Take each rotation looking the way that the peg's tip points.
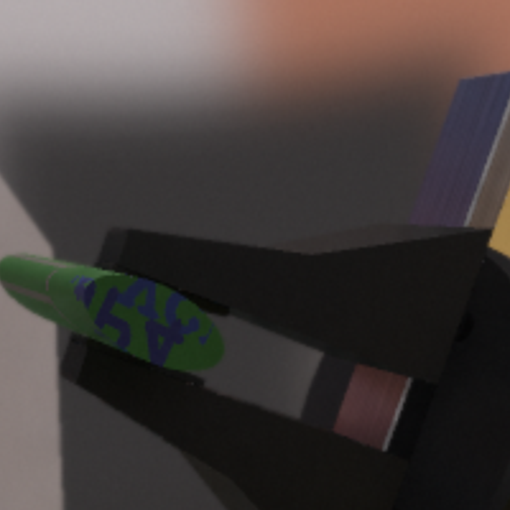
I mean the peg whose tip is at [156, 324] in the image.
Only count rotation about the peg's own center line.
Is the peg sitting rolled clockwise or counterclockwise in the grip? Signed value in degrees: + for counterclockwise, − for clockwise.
6
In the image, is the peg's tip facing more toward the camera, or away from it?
toward
